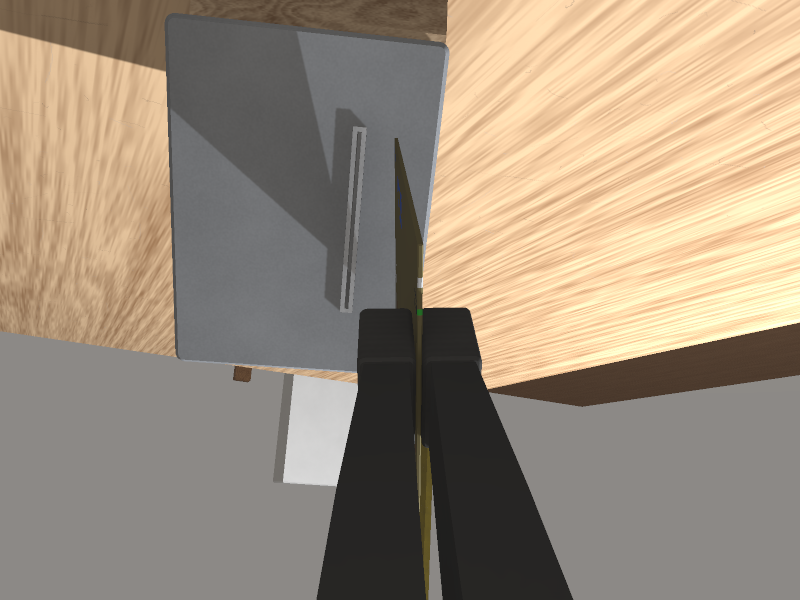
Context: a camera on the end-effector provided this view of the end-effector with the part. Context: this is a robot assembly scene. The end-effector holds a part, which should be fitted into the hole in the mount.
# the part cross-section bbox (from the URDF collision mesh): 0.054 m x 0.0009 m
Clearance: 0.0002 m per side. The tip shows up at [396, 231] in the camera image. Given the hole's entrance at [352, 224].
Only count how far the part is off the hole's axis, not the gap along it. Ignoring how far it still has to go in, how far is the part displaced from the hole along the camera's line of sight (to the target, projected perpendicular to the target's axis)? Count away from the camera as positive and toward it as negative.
+1.1 mm
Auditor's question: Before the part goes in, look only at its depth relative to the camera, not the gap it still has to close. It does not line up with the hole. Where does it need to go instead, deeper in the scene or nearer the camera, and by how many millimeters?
Nearer the camera, 1.1 mm
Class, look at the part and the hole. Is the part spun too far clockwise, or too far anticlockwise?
anticlockwise
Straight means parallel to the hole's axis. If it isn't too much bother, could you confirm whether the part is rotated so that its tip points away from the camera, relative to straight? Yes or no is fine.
No
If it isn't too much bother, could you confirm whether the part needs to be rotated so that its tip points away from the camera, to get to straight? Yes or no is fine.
Yes
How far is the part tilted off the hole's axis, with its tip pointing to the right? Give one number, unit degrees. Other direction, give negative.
0
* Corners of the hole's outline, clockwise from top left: [357, 135], [361, 135], [348, 305], [344, 305]
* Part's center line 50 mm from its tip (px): [406, 303]
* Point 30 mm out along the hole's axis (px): [349, 256]
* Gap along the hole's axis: 0.35 cm
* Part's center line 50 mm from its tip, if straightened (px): [405, 293]
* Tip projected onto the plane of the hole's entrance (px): [396, 227]
